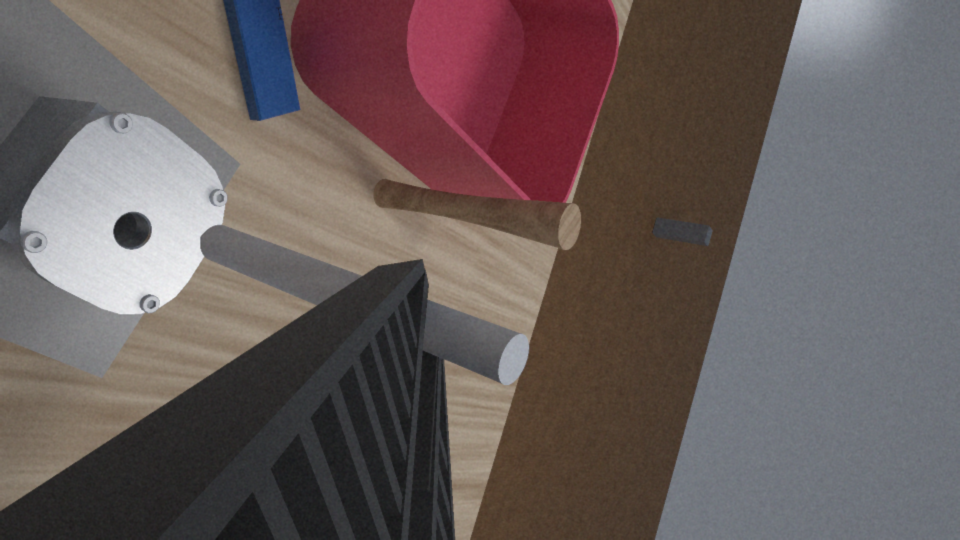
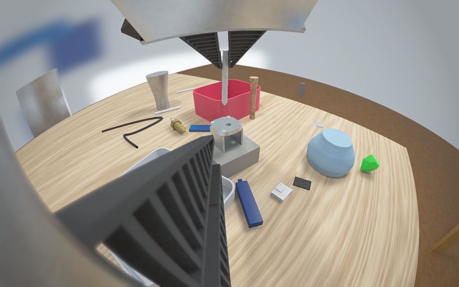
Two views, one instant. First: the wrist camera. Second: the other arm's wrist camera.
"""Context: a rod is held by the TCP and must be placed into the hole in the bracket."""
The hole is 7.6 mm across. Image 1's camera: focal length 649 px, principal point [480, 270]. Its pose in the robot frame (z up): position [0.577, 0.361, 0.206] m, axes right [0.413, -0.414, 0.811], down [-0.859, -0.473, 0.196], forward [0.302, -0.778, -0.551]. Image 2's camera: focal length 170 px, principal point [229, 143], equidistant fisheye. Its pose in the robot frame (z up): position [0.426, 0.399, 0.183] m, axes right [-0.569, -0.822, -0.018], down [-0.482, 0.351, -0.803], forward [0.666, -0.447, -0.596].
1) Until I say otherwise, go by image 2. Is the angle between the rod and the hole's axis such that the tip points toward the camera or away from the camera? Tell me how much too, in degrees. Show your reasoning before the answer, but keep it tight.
If it were straight, the rod would be seen about 66° from end-on
It's seen about 65° from end-on
Its tail end leans 66 - 65 = 1° toward the camera, so its tip points away from the camera
=> 1° away
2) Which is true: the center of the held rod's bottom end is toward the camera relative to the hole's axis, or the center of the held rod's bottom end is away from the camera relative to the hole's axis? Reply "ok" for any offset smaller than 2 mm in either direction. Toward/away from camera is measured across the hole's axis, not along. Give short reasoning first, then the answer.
Image 2: tip at [224, 104], hole at [228, 124]
Image 1: tip at [204, 237], hole at [133, 230]
Let g be the gap along the axis, d the offset away from image 2's camera, and s the offset to the right in image 2
s ≈ -3.9 mm
In image 2 it looks 25.4 mm out along the axis: 0.86 g + 0.5 d = 25.4
In image 1 it looks -2.8 mm across the axis (down is positive): -0.68 d + 0.73 s = -2.8
Solving: g = 29.6 mm, d = -0.1 mm
=> ok
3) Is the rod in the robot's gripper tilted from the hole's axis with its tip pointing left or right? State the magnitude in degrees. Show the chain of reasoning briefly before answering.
Tip at [224, 104]
50 mm back along its center line: [225, 67]
If it were straight, that would be at [223, 67]
The difference has a component of 2.0 px right
At about 0.85 px/mm, that's 2.0 / 0.85 = 2.4 mm
Its tail end leans asin(2.4 / 50) = 3° that way, so its tip points left
=> 3° left
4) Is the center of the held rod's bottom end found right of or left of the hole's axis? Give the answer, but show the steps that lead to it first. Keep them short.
Tip at [224, 104], hole at [228, 124]
Gap along the axis ≈ 29.5 mm
Pushed straight in, it lands at [225, 124]
Its miss has a component of 2.8 px left
Scale that way ≈ 0.72 px/mm
Offset = 2.8 / 0.72 = 3.9 mm
=> Left
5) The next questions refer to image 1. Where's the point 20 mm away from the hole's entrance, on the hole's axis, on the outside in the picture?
[184, 246]
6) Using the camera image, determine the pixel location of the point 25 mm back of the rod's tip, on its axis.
[288, 270]
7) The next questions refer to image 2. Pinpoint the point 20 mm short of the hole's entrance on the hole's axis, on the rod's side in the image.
[227, 111]
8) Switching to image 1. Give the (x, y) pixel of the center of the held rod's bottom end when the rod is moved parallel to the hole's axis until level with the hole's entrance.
[125, 214]
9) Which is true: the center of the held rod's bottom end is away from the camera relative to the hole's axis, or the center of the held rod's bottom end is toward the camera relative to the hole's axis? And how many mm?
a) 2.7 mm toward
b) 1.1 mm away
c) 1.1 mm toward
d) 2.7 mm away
a
